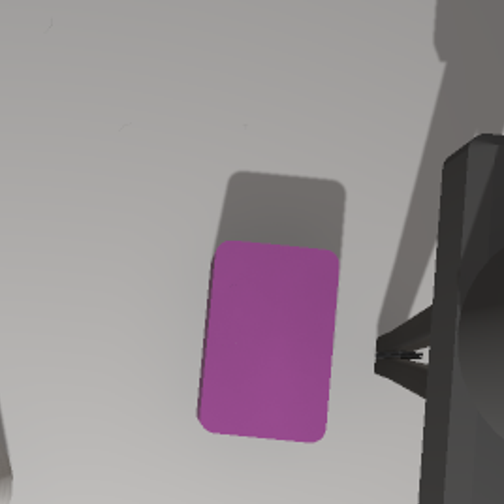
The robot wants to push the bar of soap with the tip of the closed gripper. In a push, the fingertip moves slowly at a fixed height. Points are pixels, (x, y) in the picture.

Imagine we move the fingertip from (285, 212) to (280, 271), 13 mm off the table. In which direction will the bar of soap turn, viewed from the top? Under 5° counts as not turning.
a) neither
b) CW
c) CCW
a
